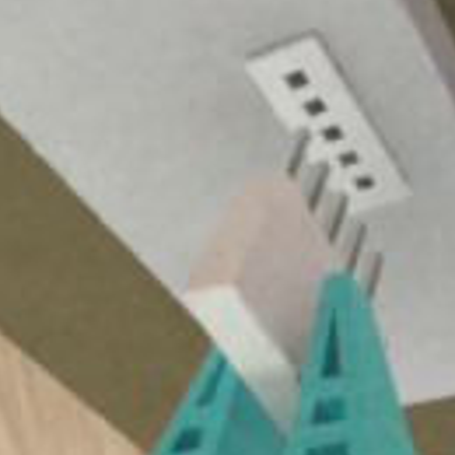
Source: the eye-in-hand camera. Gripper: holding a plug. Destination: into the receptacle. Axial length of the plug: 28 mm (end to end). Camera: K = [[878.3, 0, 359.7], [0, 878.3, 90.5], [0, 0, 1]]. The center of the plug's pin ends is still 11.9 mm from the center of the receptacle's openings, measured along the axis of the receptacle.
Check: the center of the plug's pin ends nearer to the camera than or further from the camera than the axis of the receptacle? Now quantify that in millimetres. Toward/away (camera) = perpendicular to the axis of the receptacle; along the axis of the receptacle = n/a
nearer, 1.2 mm

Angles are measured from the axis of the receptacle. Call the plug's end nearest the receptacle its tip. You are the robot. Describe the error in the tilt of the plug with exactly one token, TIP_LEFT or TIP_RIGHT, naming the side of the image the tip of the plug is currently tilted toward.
TIP_RIGHT

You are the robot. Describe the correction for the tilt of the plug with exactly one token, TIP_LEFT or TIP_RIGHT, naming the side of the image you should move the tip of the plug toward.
TIP_LEFT

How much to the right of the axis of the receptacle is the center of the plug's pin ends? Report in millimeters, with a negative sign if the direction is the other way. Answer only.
1.9

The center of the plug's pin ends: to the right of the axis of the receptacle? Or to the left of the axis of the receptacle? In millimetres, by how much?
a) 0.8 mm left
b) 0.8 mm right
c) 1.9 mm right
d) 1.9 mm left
c

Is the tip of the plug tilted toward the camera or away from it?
away

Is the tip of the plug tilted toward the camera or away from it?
away

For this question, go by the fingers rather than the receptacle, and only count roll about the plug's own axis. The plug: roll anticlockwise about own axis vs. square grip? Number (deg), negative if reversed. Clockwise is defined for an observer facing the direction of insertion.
1

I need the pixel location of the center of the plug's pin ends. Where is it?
(341, 195)

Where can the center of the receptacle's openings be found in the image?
(332, 135)

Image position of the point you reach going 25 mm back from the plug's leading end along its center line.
(282, 361)

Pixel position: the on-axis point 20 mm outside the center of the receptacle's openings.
(320, 253)

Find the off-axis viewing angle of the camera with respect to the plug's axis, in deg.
44 degrees

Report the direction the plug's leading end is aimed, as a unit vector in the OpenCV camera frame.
[0.22, -0.56, 0.80]

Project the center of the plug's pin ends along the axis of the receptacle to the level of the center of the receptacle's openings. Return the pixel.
(347, 130)
